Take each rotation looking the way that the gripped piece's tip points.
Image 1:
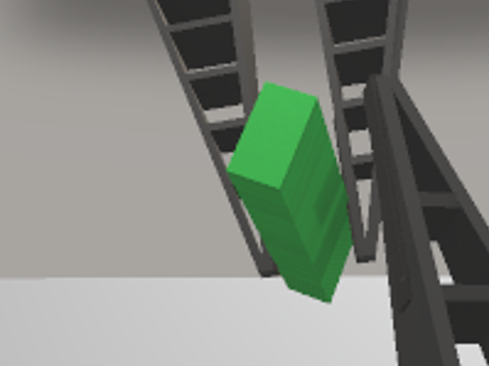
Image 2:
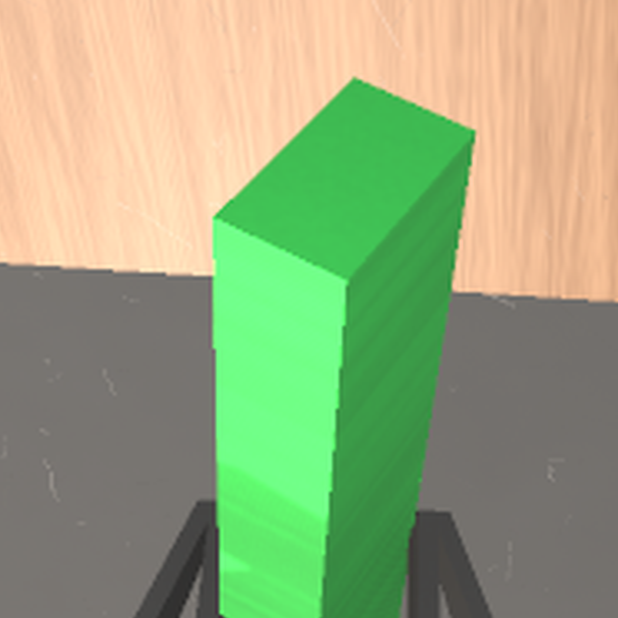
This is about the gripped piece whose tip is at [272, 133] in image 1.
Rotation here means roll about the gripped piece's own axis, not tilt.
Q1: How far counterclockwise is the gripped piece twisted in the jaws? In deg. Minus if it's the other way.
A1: 29

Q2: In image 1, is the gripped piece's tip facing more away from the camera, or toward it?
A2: toward
